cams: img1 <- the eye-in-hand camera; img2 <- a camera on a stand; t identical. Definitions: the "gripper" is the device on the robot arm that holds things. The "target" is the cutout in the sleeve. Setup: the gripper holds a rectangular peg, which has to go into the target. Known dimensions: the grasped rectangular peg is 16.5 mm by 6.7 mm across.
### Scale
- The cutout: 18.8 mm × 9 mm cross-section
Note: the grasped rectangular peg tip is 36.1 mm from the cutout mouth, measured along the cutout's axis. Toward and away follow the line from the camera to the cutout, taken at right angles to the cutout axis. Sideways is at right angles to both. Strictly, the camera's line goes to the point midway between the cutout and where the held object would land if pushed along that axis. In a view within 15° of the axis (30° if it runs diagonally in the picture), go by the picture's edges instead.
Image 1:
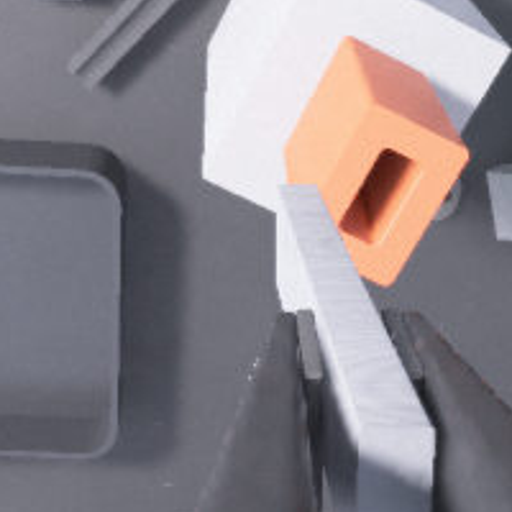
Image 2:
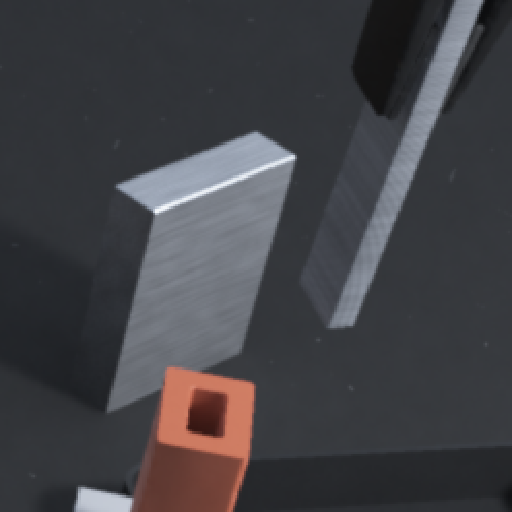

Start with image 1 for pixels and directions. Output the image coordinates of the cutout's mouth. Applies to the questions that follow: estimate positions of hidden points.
(380, 198)
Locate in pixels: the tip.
(296, 233)
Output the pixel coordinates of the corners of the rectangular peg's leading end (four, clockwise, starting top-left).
(276, 184), (317, 184), (316, 281), (276, 282)
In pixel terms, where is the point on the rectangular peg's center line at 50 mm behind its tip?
(331, 335)
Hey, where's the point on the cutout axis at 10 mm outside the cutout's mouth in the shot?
(386, 217)
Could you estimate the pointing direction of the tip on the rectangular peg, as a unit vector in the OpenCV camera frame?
[-0.06, -0.33, 0.94]
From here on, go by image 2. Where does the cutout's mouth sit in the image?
(206, 411)
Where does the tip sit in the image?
(326, 302)
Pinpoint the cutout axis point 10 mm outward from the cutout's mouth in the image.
(216, 379)
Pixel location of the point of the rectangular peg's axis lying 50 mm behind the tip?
(391, 132)
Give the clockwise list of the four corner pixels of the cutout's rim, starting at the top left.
(191, 386), (227, 393), (222, 438), (185, 431)
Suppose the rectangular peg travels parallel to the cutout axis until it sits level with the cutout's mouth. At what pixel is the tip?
(287, 424)
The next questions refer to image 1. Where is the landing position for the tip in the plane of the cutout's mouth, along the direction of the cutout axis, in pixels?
(286, 161)
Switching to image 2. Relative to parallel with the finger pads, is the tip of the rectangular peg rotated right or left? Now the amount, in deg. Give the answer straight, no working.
right, 3°
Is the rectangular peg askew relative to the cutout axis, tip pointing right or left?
left
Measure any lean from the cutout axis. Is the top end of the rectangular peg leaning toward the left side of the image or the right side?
Right side
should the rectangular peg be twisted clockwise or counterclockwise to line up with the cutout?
clockwise
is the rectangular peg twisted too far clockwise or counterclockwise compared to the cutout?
counterclockwise
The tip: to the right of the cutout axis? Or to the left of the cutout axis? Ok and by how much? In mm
right, 19.4 mm
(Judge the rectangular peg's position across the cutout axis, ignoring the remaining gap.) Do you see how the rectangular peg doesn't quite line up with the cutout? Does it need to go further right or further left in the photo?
It needs to go further left.
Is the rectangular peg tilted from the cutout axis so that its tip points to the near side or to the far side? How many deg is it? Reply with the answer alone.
far side, 7°
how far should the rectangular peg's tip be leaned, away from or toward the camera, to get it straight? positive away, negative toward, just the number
-7°
